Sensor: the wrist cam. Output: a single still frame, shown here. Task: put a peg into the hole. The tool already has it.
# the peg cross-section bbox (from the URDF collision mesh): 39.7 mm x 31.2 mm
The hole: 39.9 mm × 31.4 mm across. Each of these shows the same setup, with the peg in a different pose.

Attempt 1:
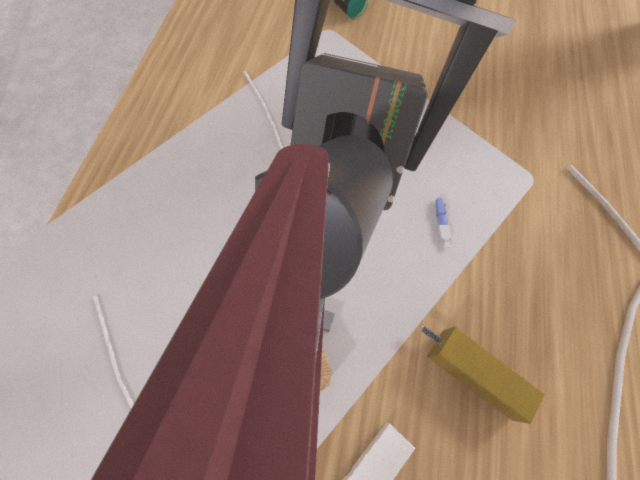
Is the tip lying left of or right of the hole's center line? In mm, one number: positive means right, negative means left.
7.2
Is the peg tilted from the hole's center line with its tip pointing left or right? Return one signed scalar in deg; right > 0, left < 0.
8.1

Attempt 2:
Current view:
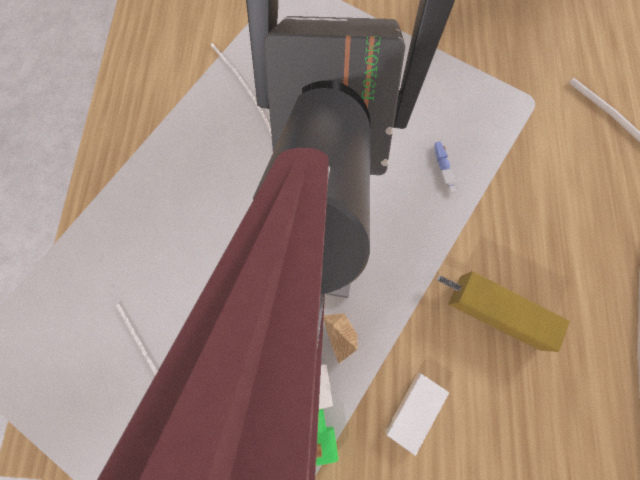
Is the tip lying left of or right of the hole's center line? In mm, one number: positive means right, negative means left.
0.0
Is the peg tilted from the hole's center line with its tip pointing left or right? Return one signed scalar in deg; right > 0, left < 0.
0.0

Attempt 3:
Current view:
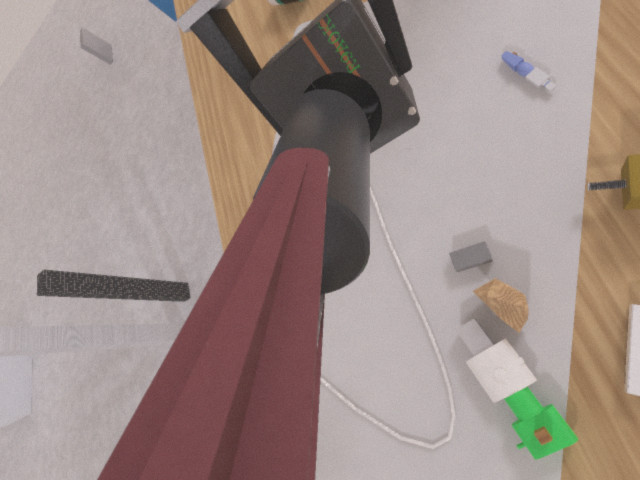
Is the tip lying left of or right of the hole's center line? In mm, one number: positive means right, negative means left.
-5.1
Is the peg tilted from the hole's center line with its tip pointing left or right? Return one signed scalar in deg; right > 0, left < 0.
-0.1

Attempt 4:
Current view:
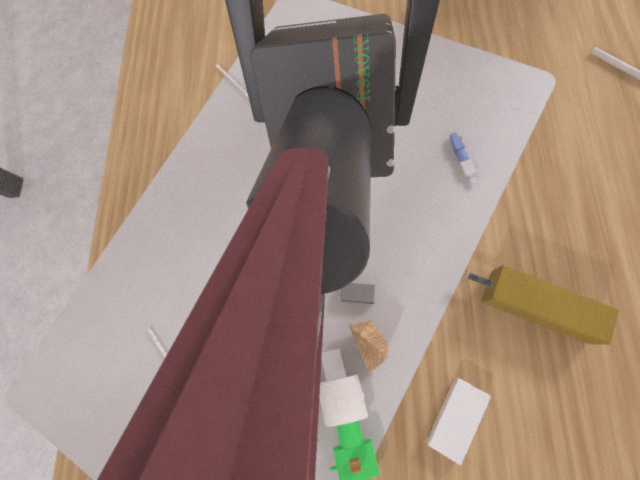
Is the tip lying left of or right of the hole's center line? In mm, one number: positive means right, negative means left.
0.1
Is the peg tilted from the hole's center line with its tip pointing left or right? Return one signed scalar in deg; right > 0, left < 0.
0.0
